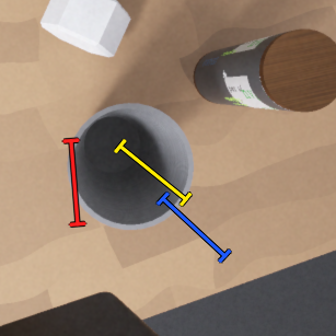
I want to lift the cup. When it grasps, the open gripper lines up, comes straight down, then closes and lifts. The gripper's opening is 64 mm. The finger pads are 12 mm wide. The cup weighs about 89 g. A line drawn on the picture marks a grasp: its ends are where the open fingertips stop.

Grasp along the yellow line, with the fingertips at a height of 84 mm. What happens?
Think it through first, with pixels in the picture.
Open fingertips: (120, 146) and (185, 199)
Way in: clear.
The fingers overlap it by 26 mm from their tips.
Width at the pads: 5 mm
Once gripped, the pads press on it head-on.
Weight: about 89 g
Center of mass: (119, 152), 40 mm horizontally from the middle of where it's gripped
The pads can hold that.
Answer: It's held firmly, and lifts cleanly.
